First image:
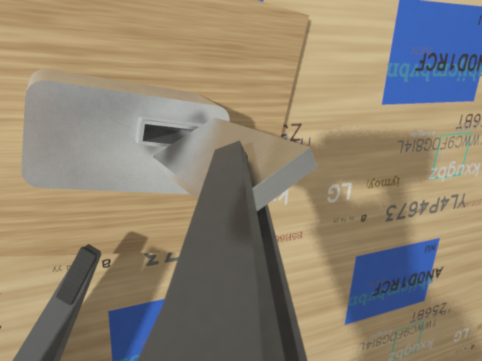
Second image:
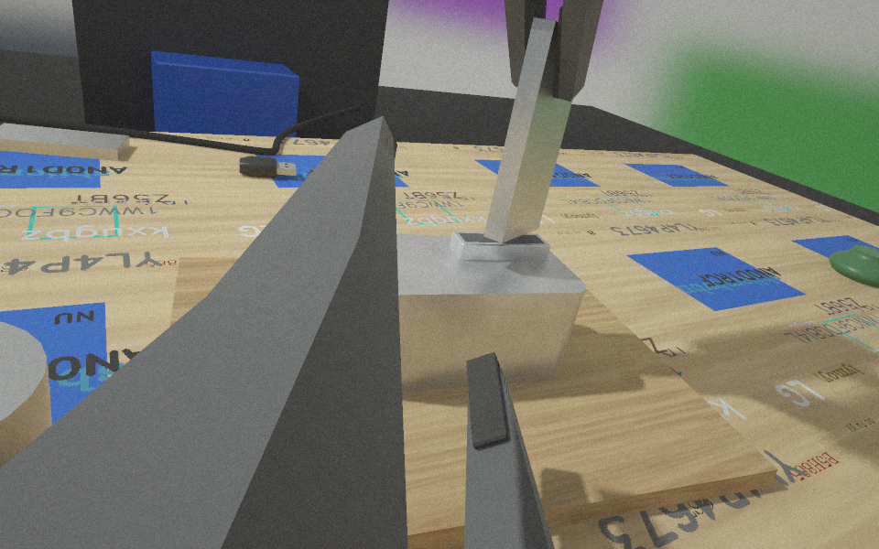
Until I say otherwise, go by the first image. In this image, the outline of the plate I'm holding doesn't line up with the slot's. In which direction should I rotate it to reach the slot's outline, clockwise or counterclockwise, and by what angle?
Clockwise, 37°.
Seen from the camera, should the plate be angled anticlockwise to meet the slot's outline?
No
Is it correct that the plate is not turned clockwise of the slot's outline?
Yes
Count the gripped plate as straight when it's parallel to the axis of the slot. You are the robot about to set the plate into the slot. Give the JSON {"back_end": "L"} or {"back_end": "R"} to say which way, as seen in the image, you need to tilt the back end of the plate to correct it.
{"back_end": "L"}
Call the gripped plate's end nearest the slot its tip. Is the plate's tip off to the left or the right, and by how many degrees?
The left, 4°
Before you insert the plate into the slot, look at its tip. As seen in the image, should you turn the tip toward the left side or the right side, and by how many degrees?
The right side, 4 degrees
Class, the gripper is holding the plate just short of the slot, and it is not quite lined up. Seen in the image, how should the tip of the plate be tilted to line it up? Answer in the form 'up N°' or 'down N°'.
up 5°
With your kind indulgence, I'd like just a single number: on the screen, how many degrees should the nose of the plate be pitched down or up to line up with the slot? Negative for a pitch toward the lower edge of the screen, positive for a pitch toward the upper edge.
+5°
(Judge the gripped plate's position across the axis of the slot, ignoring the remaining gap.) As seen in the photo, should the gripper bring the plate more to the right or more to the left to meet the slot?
It should bring it more to the left.
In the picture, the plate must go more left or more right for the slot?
More left
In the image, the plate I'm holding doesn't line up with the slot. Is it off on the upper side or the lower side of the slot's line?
lower
